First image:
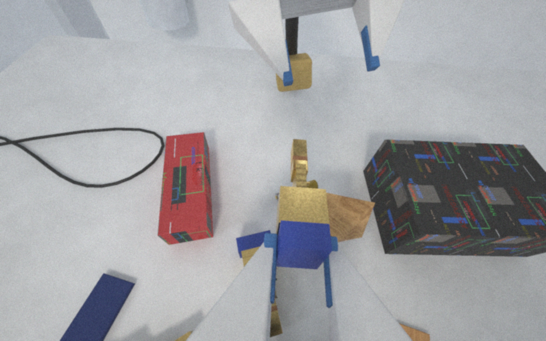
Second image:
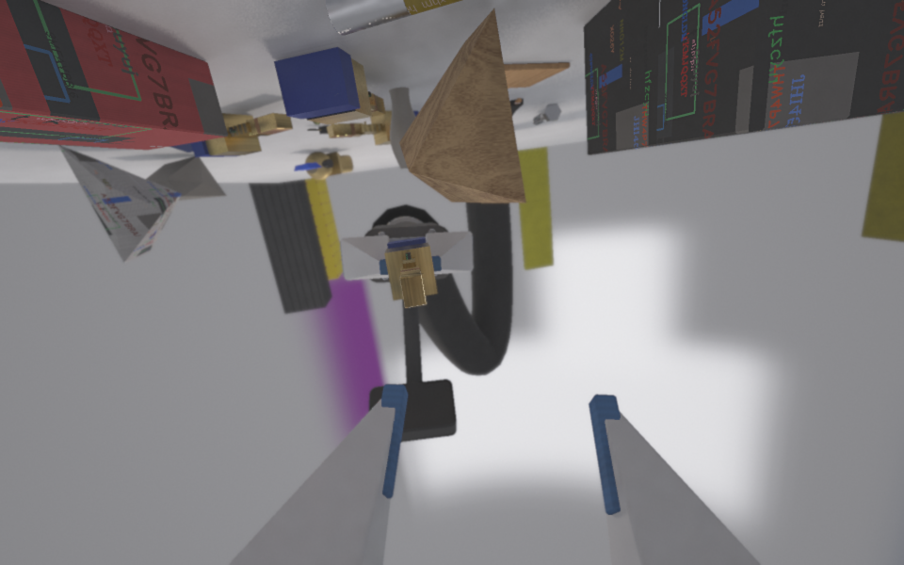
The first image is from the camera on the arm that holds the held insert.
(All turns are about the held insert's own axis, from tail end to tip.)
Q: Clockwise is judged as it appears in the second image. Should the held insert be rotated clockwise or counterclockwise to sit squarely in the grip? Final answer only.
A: clockwise

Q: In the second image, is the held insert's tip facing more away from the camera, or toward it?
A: toward

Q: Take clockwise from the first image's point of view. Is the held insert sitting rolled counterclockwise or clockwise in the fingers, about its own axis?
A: clockwise
